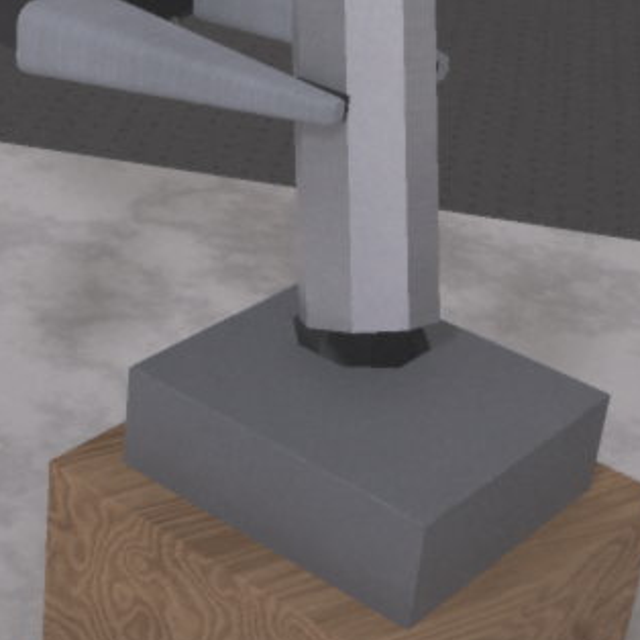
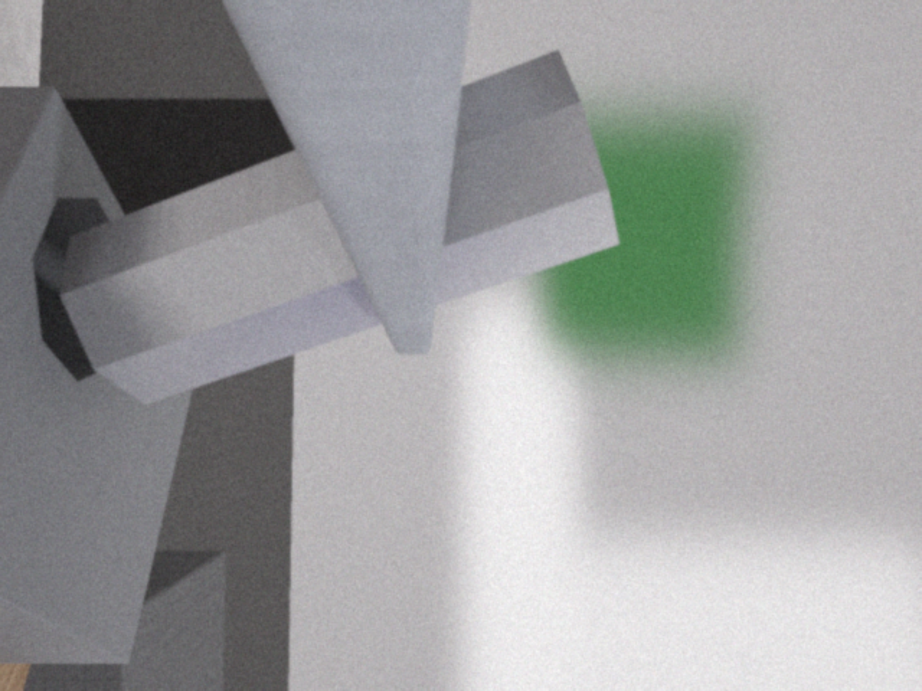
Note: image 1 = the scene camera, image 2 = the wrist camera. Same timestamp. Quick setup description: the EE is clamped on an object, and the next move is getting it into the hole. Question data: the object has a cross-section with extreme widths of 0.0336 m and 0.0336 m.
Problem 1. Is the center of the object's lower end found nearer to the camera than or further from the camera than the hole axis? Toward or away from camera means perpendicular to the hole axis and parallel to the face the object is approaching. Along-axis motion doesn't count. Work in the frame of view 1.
Nearer

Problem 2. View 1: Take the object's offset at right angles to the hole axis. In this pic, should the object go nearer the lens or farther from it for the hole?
Farther

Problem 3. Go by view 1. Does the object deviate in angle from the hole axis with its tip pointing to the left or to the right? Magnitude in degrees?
Right, 9°

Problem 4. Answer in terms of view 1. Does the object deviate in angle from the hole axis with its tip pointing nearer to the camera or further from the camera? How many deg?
Nearer, 18°

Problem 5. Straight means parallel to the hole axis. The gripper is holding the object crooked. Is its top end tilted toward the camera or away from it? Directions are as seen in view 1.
away

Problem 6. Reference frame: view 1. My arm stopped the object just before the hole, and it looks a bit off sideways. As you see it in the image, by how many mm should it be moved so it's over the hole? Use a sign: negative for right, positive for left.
+1.5 mm

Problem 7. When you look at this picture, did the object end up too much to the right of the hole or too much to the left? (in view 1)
right
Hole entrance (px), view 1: (360,333)
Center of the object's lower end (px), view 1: (368,319)
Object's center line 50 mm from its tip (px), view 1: (364,123)
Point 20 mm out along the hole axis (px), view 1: (370,265)
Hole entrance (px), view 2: (87,287)
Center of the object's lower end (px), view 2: (127,316)
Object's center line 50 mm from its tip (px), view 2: (362,231)
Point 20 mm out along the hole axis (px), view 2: (190,287)
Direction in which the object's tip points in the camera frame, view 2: [-0.94, 0.31, 0.15]
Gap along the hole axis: 7.3 mm
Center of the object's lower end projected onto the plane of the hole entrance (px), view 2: (90,316)
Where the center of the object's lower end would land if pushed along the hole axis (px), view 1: (365,344)

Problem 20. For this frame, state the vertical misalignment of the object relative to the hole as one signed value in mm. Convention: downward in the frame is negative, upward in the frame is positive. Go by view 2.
-5.5 mm

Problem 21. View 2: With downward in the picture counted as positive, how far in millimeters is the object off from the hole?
+5.5 mm

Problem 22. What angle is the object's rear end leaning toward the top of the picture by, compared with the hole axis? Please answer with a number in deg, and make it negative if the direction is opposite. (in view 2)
18

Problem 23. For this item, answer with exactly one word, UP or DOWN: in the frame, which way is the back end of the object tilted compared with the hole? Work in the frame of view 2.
UP
